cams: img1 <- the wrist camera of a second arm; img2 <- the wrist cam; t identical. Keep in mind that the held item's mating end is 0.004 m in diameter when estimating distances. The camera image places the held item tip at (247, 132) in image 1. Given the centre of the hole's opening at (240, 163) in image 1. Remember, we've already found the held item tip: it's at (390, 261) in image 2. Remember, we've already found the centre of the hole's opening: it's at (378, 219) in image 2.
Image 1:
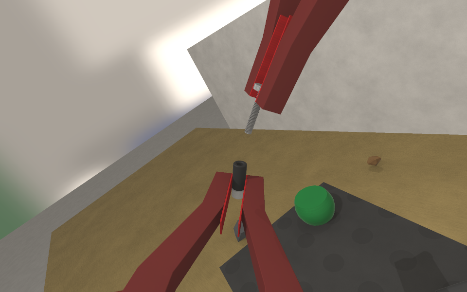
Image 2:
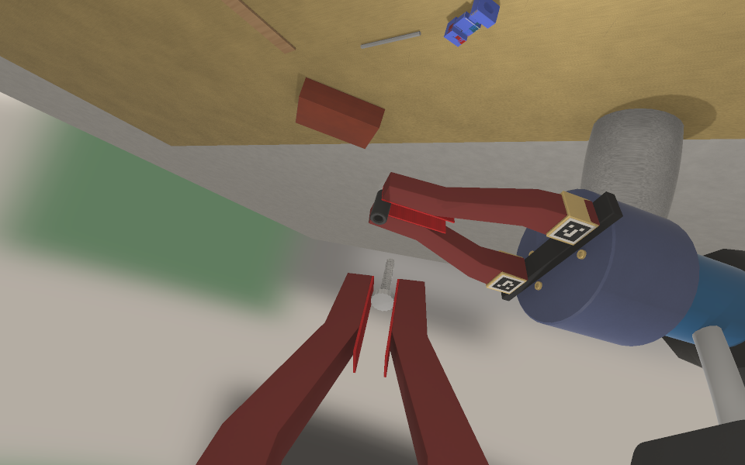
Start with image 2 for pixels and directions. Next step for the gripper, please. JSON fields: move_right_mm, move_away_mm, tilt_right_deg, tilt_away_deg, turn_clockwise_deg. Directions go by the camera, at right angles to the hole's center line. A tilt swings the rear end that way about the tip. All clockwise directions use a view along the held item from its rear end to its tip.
{"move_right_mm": -10.4, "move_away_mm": 1.7, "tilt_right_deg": -1, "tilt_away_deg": 14, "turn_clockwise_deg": 0}
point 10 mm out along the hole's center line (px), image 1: (241, 148)
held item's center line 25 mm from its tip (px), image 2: (382, 300)
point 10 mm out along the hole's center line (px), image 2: (373, 234)
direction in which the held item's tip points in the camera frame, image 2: [0.16, -0.56, 0.82]
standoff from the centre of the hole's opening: 24.2 mm
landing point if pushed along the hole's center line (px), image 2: (399, 222)
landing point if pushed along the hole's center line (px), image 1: (244, 172)
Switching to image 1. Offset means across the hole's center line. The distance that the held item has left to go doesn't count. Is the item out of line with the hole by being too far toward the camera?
Yes
